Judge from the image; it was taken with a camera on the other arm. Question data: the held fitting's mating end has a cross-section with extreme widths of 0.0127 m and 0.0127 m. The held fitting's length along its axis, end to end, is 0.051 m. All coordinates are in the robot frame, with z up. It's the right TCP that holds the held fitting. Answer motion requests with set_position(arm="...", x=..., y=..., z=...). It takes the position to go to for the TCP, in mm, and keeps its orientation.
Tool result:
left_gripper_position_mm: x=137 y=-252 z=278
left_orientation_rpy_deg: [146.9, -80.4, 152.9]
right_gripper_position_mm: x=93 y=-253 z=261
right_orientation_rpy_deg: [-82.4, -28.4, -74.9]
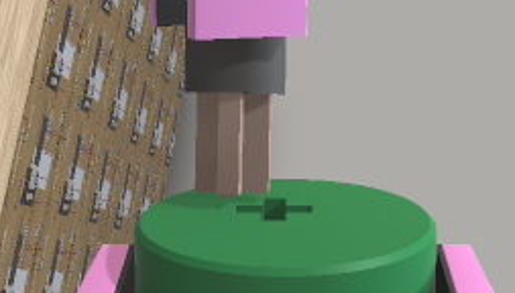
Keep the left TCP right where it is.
set_position(arm="left", x=137, y=-252, z=278)
